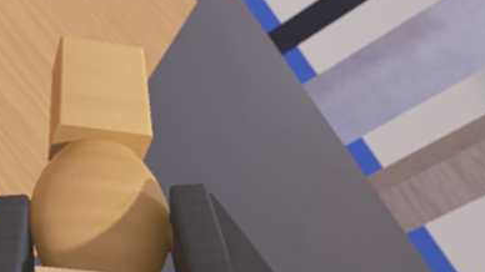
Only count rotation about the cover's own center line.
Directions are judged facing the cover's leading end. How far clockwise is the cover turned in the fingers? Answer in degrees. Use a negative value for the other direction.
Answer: -14
